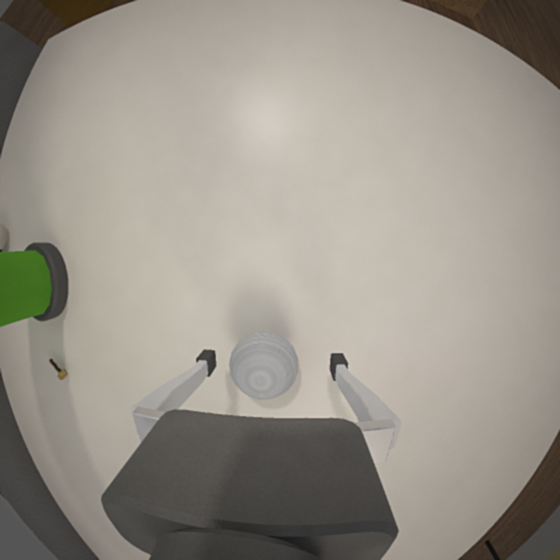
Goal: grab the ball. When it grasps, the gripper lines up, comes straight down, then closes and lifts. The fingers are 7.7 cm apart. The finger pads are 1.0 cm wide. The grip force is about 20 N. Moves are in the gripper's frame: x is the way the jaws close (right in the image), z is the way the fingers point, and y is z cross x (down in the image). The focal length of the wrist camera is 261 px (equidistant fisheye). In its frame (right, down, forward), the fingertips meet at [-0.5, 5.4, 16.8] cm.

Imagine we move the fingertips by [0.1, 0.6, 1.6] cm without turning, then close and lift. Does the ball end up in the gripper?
Yes

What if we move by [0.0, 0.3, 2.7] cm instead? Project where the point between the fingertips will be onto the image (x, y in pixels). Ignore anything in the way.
[274, 350]

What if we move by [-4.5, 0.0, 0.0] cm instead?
[207, 357]

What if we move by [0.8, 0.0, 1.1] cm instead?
[285, 355]
